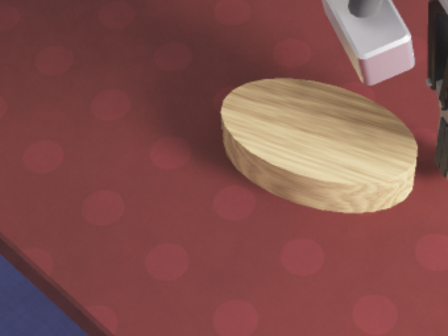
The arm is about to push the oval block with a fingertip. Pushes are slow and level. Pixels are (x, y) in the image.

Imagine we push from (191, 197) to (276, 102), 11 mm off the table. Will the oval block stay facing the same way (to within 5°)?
No.
